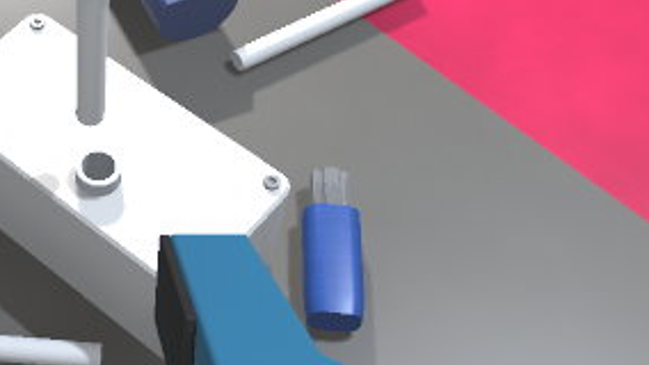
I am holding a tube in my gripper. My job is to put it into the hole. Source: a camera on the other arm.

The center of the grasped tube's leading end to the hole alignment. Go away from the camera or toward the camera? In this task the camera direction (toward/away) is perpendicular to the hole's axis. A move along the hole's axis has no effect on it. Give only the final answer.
toward
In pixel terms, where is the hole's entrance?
(98, 166)
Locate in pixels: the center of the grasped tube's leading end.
(90, 114)
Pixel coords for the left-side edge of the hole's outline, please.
(80, 165)
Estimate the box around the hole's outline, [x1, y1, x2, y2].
[80, 151, 115, 180]
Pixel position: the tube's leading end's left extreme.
(75, 114)
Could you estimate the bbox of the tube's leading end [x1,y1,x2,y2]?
[76, 103, 104, 126]
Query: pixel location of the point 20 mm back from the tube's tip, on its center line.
(91, 71)
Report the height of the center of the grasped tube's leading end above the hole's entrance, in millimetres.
22
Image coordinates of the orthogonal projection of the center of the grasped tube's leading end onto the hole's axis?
(99, 123)
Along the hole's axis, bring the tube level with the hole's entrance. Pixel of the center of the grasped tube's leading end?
(89, 156)
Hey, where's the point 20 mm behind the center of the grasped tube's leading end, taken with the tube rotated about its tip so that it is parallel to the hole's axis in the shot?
(91, 71)
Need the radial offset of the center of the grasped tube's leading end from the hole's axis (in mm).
4
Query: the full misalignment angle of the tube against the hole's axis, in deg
0
